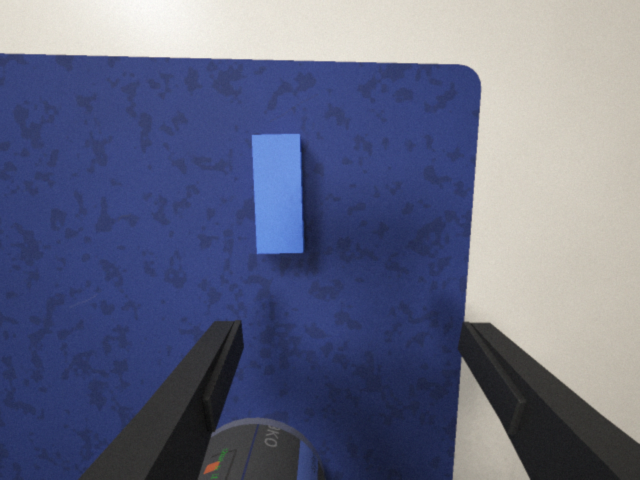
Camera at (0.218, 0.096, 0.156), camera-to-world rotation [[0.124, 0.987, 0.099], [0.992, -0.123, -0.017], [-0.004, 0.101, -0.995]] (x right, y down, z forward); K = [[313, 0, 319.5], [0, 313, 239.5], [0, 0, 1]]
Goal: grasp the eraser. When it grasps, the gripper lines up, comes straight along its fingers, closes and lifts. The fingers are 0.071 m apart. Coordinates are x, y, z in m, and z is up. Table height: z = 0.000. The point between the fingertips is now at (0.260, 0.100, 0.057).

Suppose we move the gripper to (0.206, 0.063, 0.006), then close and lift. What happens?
It's held firmly, and lifts cleanly.

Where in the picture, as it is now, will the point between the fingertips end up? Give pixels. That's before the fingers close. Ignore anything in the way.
(249, 192)

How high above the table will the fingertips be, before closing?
0.006 m

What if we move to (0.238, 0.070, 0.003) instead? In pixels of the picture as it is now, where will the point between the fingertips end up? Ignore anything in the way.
(275, 255)
